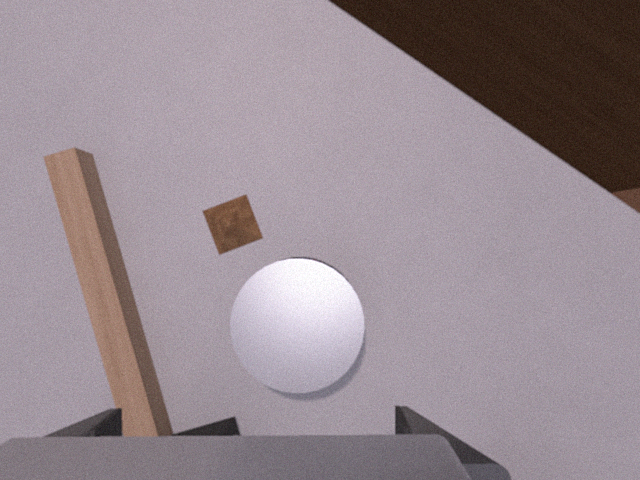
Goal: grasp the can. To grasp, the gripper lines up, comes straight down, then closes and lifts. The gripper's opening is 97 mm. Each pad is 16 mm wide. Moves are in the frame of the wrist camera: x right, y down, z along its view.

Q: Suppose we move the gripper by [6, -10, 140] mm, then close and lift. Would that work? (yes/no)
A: yes

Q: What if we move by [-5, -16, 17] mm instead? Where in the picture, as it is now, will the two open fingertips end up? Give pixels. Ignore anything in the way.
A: [129, 369] and [373, 366]

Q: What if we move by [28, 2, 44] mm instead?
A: [228, 391] and [439, 389]

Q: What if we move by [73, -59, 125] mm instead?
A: [324, 253] and [473, 251]
